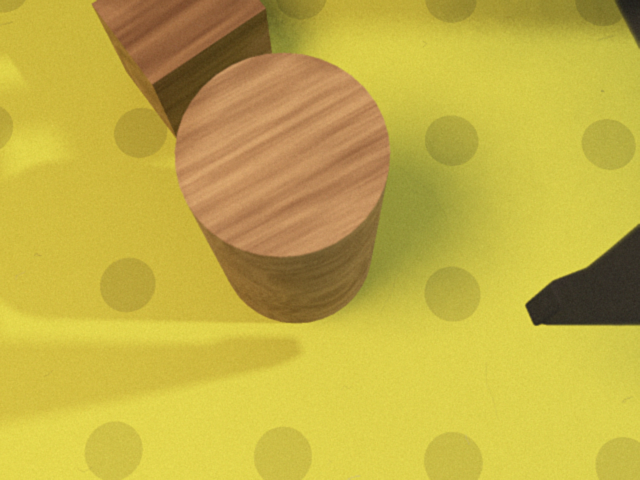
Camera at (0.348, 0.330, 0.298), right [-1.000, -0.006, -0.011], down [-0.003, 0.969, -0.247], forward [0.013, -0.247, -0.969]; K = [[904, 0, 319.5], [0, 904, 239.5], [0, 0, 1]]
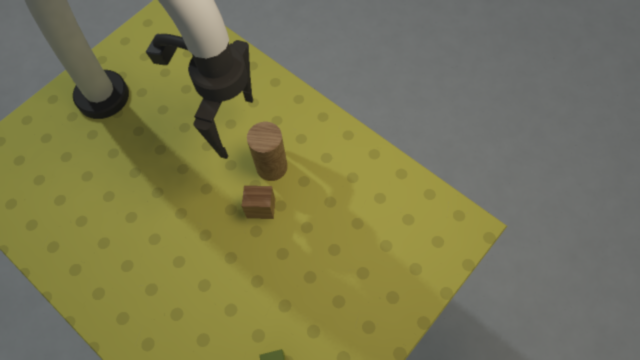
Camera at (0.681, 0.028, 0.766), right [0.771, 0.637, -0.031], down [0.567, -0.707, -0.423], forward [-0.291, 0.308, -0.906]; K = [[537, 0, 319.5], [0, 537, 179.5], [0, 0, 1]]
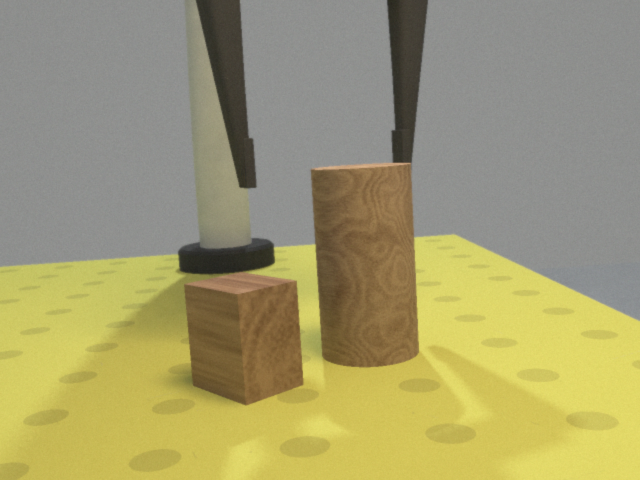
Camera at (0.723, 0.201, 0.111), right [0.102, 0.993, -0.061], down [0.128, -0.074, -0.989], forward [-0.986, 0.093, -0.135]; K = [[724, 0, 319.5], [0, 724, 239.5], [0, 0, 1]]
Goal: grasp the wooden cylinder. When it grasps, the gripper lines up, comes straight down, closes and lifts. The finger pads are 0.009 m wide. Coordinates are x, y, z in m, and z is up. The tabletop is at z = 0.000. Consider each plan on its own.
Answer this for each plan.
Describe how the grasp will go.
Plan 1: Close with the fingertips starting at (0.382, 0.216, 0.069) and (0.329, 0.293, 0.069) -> It's held firmly, and lifts cleanly.
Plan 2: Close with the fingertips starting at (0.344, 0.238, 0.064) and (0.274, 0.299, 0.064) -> A finger hits the wooden cylinder on the way in.
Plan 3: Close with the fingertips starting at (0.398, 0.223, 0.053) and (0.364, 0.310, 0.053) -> It slips out as the fingers close.
